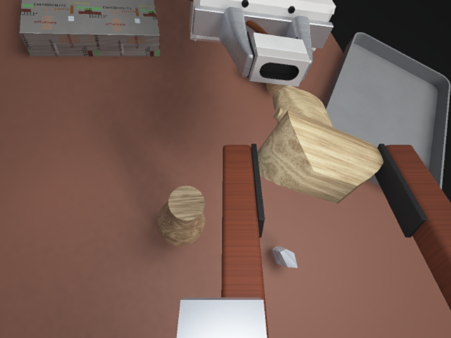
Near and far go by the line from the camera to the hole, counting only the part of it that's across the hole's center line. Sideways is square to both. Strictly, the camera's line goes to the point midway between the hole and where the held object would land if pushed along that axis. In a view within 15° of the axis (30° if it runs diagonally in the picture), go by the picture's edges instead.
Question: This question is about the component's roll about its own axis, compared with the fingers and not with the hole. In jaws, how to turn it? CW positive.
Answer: -25°

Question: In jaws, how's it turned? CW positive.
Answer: +25°

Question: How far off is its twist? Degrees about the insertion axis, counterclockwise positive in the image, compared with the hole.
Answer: -15

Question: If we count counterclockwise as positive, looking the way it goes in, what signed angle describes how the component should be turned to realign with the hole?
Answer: 15°

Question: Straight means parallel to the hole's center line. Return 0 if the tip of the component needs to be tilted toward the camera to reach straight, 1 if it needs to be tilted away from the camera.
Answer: 0

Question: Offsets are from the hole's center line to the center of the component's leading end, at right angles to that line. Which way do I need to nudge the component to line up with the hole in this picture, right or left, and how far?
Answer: Left, 5.7 mm

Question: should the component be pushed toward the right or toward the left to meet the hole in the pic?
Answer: toward the left
